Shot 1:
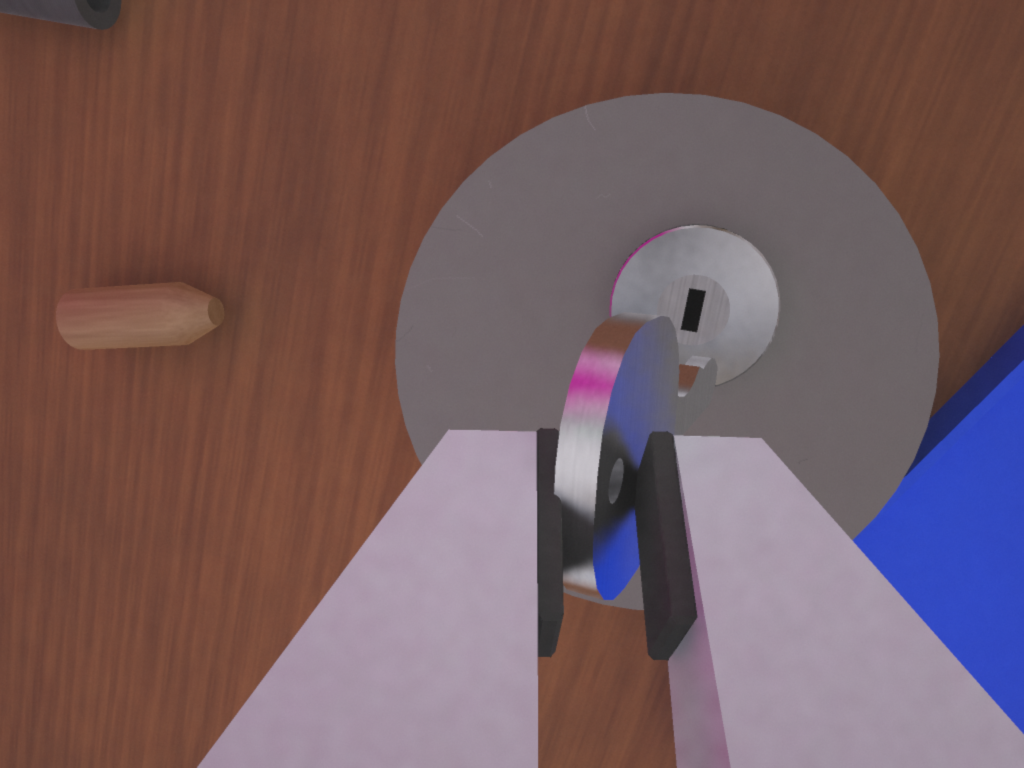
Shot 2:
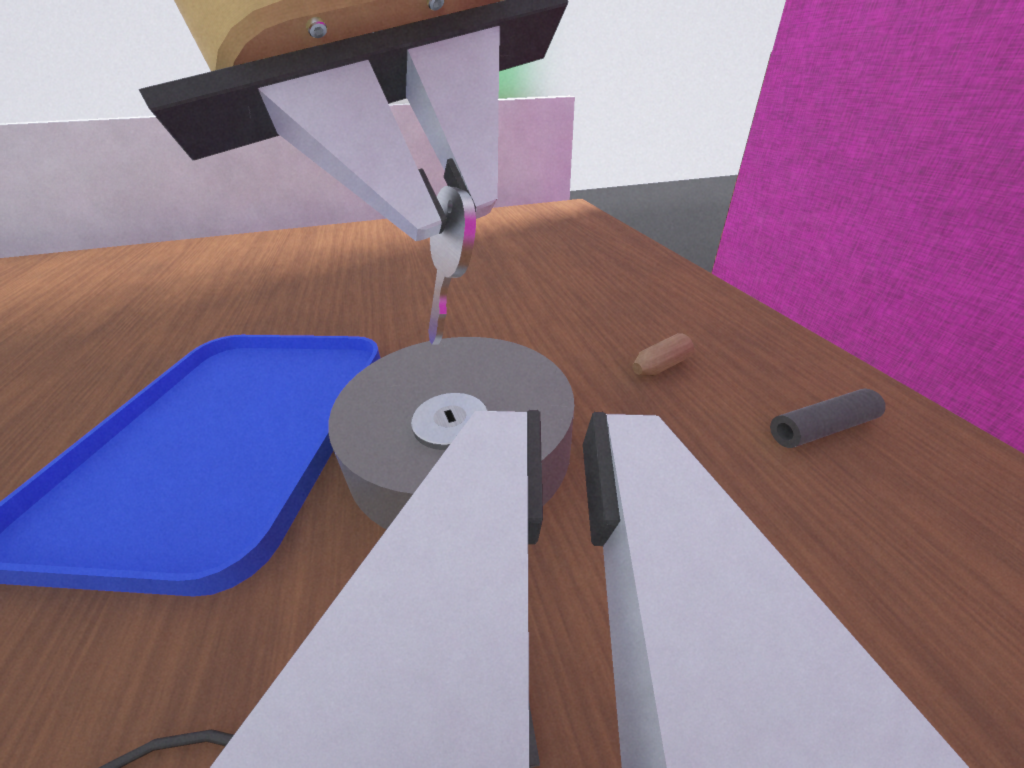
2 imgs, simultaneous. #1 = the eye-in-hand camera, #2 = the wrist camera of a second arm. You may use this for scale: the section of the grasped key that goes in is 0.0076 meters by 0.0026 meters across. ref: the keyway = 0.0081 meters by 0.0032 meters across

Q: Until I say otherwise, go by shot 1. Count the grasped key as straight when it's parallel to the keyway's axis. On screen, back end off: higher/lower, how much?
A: Higher, 2°
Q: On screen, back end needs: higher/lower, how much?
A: Lower, 2°
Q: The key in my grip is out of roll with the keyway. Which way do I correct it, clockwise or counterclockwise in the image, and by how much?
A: Clockwise, by 6°.
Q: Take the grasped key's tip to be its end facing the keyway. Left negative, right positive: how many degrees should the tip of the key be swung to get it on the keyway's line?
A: -16°
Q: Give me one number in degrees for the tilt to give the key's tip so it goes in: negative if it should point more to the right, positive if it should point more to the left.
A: +16°
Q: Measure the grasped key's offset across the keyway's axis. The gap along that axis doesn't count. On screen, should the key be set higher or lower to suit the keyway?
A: higher
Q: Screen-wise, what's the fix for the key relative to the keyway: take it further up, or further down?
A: Take it further up on the screen.
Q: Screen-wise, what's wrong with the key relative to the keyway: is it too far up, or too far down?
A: It's too far down on the screen.
